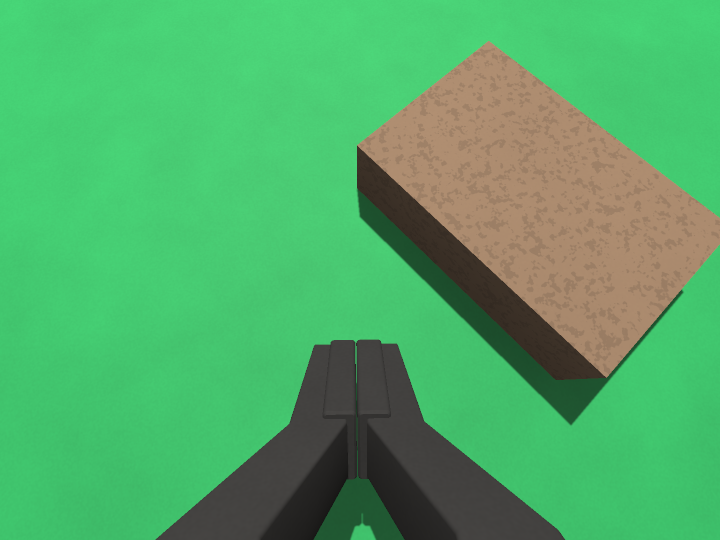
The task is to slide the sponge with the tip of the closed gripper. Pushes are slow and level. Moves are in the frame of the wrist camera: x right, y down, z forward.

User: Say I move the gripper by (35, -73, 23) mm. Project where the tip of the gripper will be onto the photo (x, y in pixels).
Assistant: (461, 128)

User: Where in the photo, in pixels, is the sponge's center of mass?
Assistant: (521, 205)

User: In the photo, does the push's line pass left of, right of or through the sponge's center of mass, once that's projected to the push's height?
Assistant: Left of it

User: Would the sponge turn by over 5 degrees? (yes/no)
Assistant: yes
